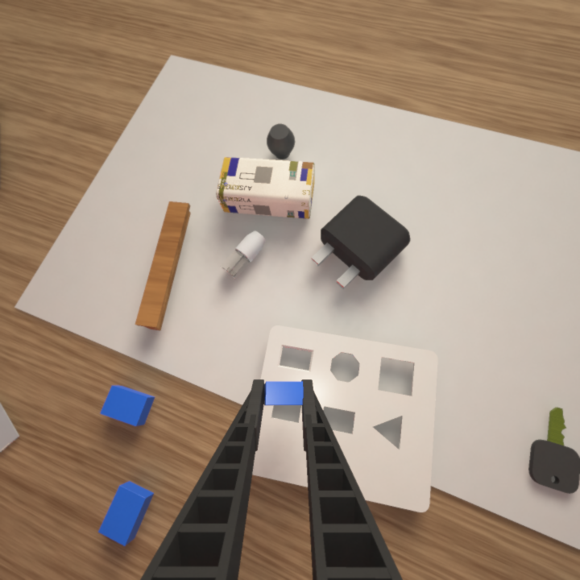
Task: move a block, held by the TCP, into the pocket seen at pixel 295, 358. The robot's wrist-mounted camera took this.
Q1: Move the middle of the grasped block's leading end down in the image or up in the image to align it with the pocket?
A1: Up
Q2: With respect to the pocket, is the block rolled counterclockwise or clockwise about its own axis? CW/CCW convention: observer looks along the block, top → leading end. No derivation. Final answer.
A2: Counterclockwise
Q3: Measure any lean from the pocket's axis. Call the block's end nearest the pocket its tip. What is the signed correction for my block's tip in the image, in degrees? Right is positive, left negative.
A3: 10°
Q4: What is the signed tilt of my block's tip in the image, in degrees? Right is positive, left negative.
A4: -10°
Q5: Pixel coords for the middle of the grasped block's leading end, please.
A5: (280, 394)
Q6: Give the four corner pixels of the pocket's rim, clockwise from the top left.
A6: (282, 346), (311, 351), (308, 370), (279, 365)
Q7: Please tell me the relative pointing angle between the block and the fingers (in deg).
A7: 33°
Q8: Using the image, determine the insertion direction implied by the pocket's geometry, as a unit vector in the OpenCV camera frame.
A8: [0.08, 0.29, 0.95]
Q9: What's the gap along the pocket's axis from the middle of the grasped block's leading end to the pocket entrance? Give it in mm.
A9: Can't tell exactly when looking along the axis: probably 10 to 32 mm. A side view would help.
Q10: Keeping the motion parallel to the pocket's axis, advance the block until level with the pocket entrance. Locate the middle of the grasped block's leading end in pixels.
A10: (284, 394)
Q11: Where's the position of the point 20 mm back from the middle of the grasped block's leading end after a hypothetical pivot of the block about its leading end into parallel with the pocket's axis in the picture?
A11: (276, 394)
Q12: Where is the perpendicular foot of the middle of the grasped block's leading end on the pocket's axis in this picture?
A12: (292, 353)
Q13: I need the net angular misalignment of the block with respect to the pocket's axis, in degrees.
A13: 10°
